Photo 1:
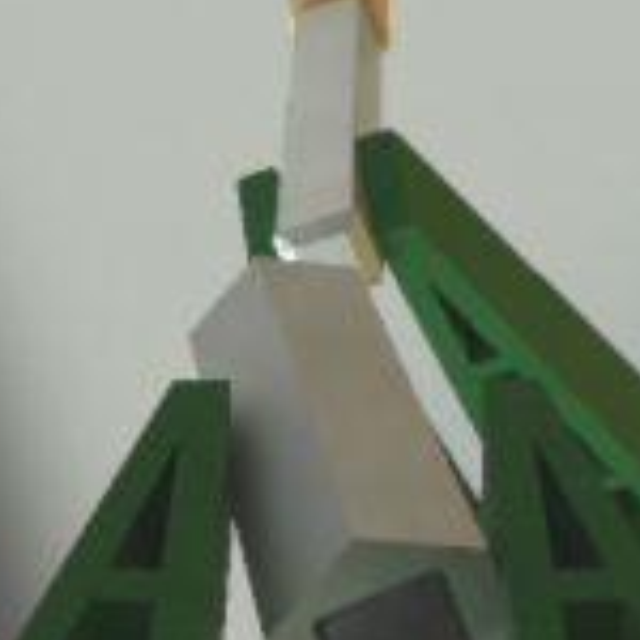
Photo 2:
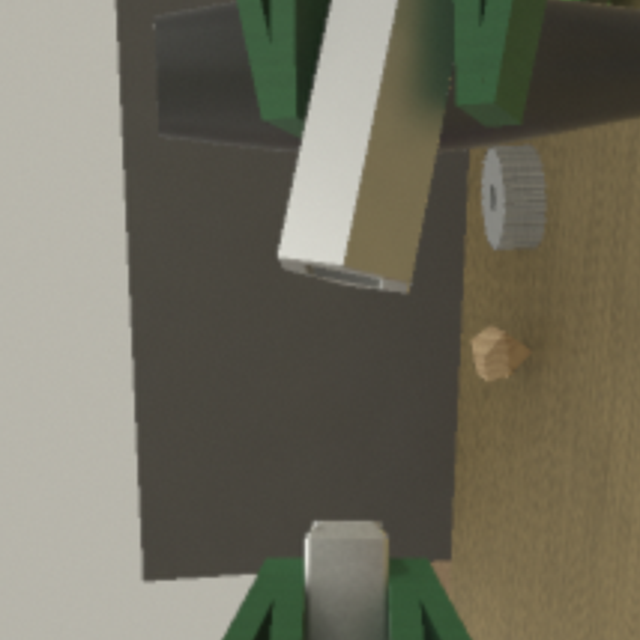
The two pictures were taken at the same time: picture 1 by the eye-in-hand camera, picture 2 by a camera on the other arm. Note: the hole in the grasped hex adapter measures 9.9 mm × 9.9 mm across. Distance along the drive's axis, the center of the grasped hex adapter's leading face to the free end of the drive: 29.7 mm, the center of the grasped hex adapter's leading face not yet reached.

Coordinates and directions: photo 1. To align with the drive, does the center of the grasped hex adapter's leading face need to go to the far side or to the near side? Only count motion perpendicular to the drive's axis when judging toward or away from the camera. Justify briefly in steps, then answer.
Photo 1: leading end at (290, 343), drive at (329, 265)
Photo 2: leading end at (344, 276), drive at (346, 521)
Let g be the gap along the axis, d the offset away from photo 1's camera, and s the offset to the right in photo 1
s ≈ -3.4 mm
In photo 1 it looks 7.2 mm out along the axis: 0.46 g + 0.89 d + 0.01 s = 7.2
In photo 2 it looks 30.0 mm out along the axis: 1.0 g - 0.04 d - 0.02 s = 30.0
Solving: g = 29.6 mm, d = -7.2 mm
Answer: Far side
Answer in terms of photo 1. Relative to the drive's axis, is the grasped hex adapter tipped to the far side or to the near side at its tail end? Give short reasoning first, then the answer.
Leading end at (290, 343)
30 mm back along its center line: (348, 510)
If it were straight, that would be at (276, 536)
The difference has a component of 25.3 px to the near side
At about 11.12 px/mm, that's 25.3 / 11.12 = 2.3 mm
Its tail end leans asin(2.3 / 30) = 4° that way, so its leading end points to the far side
Answer: Near side
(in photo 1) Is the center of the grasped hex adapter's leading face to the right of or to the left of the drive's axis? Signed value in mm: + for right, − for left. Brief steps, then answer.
Leading end at (290, 343), drive at (329, 265)
Gap along the axis ≈ 29.7 mm
Pushed straight on, it lands at (300, 202)
Its miss has a component of 32.3 px left
Scale that way ≈ 9.5 px/mm
Offset = 32.3 / 9.5 = 3.4 mm
Answer: -3.4
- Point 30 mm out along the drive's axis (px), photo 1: (323, 416)
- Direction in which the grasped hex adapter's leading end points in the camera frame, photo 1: [-0.18, -0.24, 0.96]
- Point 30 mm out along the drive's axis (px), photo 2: (346, 266)
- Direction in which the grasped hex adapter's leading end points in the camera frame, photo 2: [-0.20, 0.97, -0.16]
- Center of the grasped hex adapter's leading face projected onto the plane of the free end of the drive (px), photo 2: (344, 518)
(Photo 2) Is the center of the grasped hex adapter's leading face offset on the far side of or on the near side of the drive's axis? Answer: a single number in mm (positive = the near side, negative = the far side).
-7.9
